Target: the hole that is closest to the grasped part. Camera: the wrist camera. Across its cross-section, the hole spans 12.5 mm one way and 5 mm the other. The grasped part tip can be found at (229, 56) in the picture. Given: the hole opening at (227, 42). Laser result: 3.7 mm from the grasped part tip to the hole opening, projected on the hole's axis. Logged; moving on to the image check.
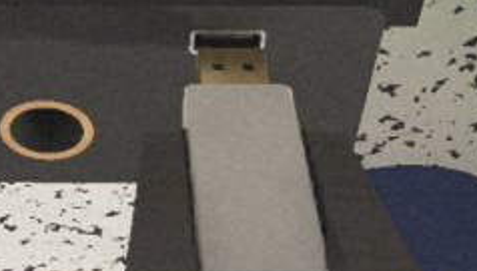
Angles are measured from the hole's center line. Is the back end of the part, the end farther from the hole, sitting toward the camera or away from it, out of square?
Toward the camera
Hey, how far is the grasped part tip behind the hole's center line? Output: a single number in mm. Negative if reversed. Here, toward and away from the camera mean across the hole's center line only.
-0.2
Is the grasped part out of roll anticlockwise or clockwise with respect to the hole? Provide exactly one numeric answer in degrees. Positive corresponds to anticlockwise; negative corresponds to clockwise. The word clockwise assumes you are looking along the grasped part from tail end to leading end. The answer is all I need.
-1
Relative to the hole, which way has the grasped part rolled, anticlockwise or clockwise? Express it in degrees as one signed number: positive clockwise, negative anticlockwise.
1
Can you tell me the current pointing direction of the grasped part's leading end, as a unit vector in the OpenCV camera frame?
[0.01, -0.55, 0.84]
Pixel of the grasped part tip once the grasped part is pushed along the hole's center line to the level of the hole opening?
(228, 41)
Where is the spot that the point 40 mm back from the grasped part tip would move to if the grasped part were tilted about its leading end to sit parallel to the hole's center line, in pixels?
(250, 254)
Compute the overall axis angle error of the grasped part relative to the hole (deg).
8 deg
